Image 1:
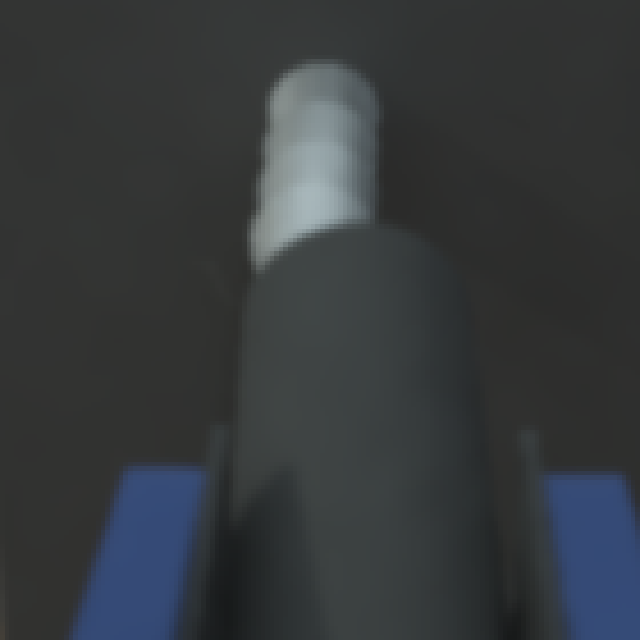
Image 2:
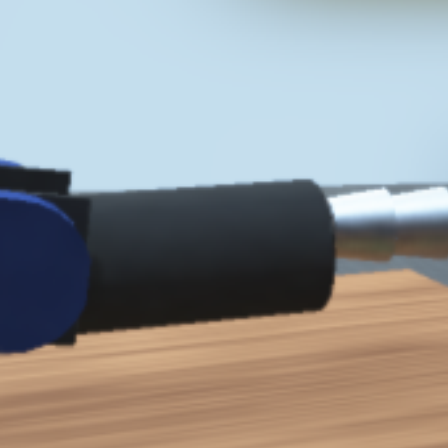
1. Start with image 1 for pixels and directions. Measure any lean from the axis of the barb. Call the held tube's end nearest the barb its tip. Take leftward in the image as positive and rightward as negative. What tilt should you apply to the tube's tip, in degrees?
-2°
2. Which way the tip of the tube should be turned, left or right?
It should be turned to the right.
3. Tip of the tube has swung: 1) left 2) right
1
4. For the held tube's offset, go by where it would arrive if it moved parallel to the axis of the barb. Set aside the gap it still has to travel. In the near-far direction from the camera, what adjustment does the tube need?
Move it nearer the camera.
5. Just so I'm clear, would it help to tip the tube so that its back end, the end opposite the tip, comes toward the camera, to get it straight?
Yes
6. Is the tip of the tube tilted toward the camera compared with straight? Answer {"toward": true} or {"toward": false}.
{"toward": true}
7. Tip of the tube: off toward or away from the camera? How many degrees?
Toward, 2°
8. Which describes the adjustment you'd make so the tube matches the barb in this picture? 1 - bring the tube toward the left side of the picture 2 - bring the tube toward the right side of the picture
1
